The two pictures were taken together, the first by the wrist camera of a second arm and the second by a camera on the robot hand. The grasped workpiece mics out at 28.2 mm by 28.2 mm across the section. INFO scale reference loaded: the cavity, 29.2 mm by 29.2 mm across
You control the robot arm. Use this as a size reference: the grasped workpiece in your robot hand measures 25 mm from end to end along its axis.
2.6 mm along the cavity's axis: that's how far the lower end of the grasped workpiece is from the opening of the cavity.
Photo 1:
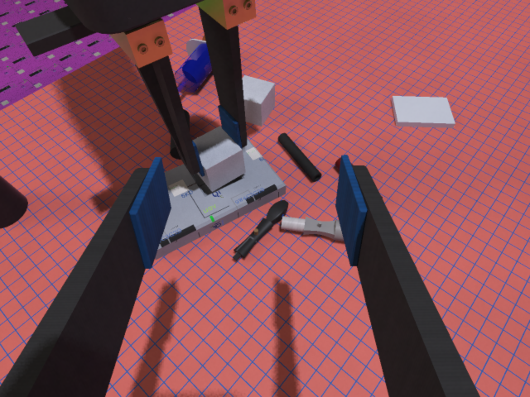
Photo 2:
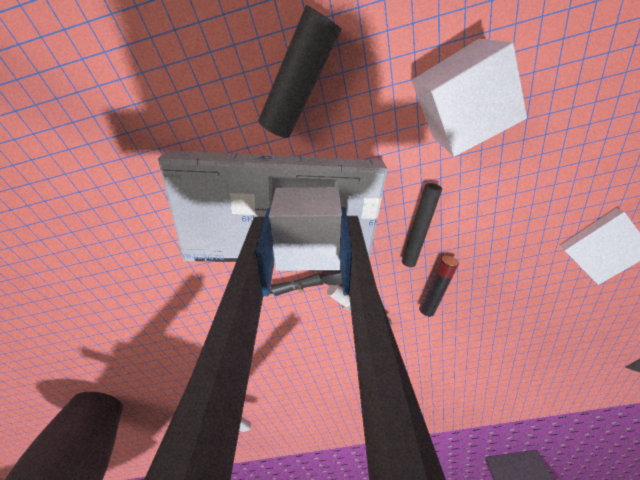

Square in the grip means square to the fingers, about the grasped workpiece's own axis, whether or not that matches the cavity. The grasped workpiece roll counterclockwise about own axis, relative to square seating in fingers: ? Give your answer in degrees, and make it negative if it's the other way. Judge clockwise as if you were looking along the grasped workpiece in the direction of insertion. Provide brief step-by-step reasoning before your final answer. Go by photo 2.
Across its leading end, its midline runs from [278, 214] to [337, 213]
Square in the fingers, that would run from [278, 214] to [337, 213]
So it's rolled about 0°
=> 0
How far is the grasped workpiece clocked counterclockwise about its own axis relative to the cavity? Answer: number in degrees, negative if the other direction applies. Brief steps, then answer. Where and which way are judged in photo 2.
Across its leading end, its midline runs from [278, 214] to [337, 213]
Matched to the cavity, that would run from [278, 212] to [337, 215]
So it's rolled about 4° counterclockwise
=> +4
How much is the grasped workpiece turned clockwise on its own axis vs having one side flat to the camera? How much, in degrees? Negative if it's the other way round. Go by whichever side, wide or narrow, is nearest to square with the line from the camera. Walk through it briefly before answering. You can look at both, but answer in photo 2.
Across its leading end, its midline runs from [278, 214] to [337, 213]
Square to the camera, that would run from [278, 212] to [337, 215]
So it's rolled about 4° counterclockwise
=> -4
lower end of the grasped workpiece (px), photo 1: [218, 169]
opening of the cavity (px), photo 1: [215, 172]
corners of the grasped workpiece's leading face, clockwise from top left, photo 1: [192, 167], [224, 149], [245, 172], [212, 192]
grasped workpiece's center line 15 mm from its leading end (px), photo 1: [215, 156]
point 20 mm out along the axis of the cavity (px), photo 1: [211, 153]
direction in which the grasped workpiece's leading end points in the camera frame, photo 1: [0.05, 0.58, 0.81]
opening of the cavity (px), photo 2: [302, 208]
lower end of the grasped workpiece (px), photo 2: [308, 213]
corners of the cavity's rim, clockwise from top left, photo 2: [271, 179], [335, 181], [330, 234], [272, 232]
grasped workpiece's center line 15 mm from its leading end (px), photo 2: [307, 231]
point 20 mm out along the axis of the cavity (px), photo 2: [302, 231]
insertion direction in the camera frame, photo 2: [-0.04, -0.58, 0.81]
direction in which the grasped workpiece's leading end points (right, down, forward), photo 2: [0.00, -0.58, 0.82]
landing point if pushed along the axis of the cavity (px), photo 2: [308, 211]
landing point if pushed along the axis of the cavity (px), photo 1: [219, 172]
